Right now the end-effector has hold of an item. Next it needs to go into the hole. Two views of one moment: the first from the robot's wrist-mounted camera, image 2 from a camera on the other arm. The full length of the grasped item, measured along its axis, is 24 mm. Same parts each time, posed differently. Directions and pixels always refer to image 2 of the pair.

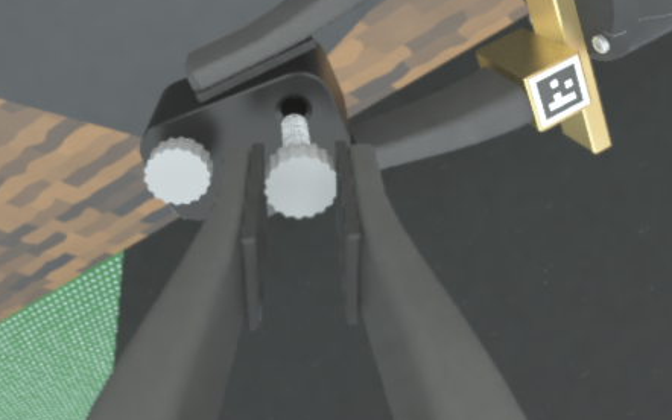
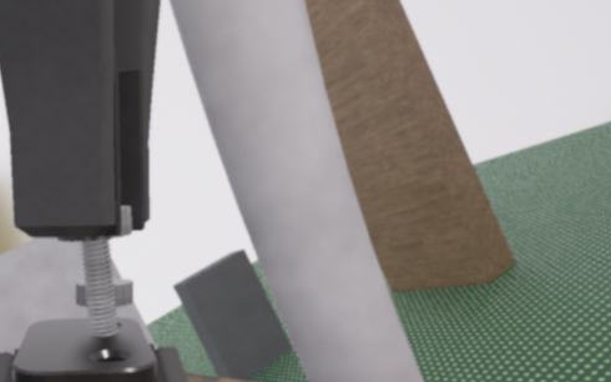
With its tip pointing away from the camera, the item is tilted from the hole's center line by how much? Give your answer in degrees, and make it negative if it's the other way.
2
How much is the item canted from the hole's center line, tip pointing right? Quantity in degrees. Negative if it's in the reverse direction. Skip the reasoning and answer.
3
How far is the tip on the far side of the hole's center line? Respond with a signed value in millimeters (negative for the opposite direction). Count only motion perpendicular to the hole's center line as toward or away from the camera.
0.4
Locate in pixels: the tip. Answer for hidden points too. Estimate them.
(103, 333)

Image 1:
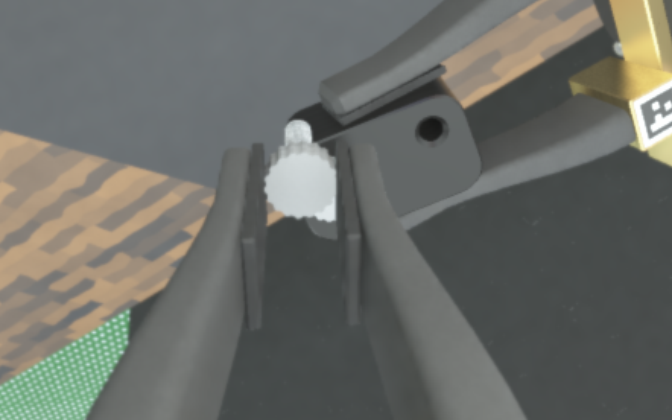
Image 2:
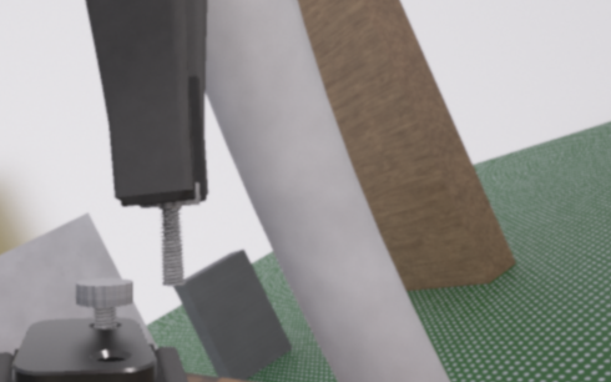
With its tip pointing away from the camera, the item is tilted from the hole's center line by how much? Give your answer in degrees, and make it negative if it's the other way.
-1
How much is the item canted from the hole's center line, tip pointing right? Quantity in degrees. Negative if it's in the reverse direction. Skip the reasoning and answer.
2
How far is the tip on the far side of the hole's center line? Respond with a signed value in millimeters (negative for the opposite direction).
30.8
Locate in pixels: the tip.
(173, 284)
